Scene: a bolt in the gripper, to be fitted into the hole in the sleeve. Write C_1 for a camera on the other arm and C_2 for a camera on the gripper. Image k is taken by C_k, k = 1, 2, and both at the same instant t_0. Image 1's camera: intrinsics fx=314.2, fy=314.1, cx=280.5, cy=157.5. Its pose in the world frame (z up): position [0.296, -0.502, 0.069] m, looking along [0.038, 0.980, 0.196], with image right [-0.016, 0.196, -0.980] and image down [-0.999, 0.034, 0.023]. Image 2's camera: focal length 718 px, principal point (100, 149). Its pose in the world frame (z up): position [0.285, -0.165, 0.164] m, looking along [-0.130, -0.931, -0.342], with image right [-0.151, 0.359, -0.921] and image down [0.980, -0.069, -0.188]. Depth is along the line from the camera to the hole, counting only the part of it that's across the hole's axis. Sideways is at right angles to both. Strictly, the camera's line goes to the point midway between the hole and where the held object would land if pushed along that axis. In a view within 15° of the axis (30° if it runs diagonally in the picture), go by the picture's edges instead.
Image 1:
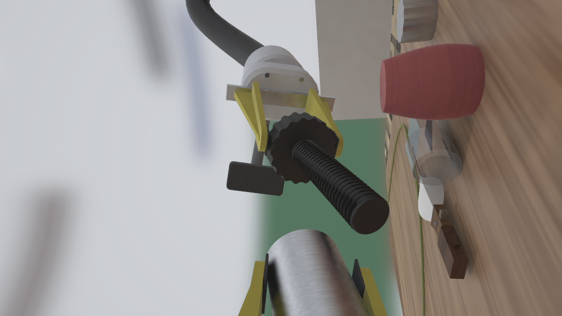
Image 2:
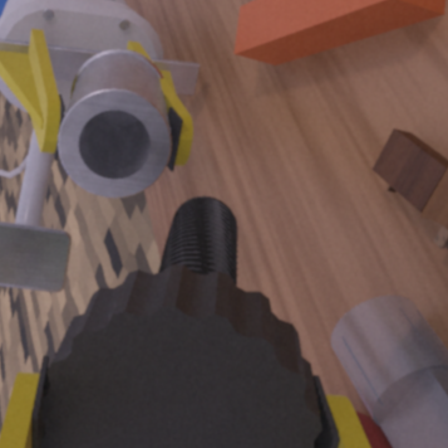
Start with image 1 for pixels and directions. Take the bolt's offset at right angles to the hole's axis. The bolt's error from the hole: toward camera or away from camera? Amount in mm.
Toward camera, 3 mm.
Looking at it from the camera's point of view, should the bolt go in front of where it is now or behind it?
behind
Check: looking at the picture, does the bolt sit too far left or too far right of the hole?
Too far right
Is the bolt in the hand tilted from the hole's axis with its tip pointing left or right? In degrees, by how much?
Right, 8°
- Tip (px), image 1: (371, 217)
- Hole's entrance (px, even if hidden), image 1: (302, 259)
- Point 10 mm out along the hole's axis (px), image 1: (297, 245)
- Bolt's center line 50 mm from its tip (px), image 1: (324, 171)
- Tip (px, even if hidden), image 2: (204, 225)
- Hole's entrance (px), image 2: (114, 145)
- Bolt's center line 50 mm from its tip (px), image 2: (193, 302)
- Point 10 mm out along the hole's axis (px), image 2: (113, 155)
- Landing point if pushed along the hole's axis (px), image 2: (203, 223)
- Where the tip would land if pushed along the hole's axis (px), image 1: (372, 218)
